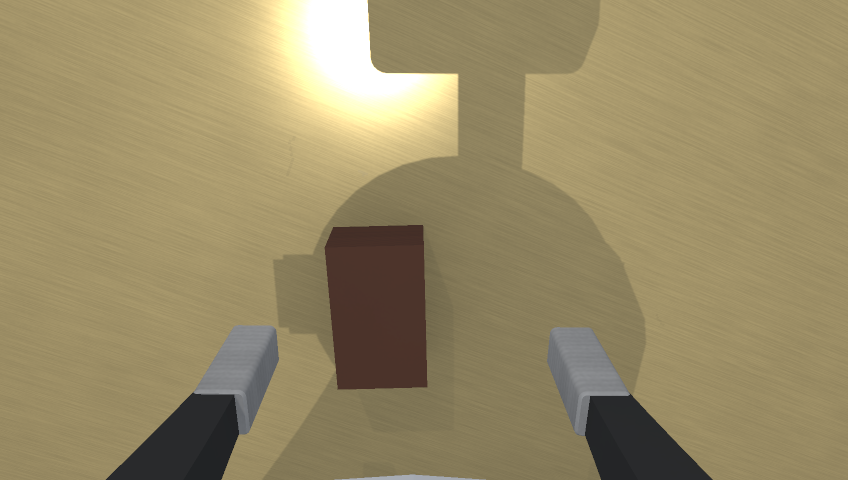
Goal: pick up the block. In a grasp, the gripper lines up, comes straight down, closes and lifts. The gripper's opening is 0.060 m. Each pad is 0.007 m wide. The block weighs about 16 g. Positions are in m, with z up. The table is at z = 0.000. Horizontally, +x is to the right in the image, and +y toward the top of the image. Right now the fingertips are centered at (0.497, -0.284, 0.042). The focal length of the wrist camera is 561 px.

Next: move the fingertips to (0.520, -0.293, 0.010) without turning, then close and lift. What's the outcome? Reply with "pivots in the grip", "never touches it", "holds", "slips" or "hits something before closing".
hits something before closing

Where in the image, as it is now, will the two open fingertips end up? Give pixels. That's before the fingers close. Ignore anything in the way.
(388, 309) and (600, 311)
